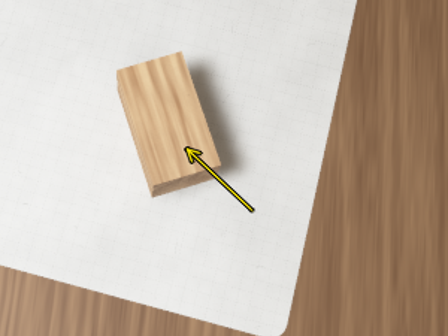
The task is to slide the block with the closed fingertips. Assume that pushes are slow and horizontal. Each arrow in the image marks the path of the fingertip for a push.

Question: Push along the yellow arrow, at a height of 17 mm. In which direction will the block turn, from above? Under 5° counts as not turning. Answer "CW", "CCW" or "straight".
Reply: straight
